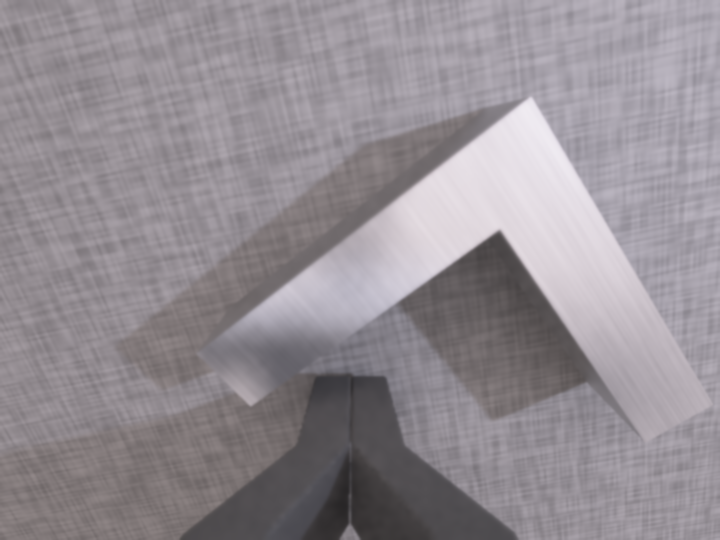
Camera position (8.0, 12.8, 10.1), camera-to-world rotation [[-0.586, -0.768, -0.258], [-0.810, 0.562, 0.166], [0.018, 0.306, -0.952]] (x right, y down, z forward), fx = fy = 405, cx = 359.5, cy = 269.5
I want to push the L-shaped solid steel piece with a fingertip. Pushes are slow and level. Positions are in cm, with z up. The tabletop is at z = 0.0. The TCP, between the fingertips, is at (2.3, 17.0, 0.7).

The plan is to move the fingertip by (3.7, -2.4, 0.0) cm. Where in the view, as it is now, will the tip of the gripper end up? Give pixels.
(341, 257)

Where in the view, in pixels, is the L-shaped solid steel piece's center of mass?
(467, 274)

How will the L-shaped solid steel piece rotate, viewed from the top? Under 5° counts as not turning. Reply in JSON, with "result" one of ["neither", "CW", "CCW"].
{"result": "CW"}

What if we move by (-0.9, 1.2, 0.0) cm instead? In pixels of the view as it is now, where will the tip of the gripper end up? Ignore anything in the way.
(335, 454)

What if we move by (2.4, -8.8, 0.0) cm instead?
(607, 138)
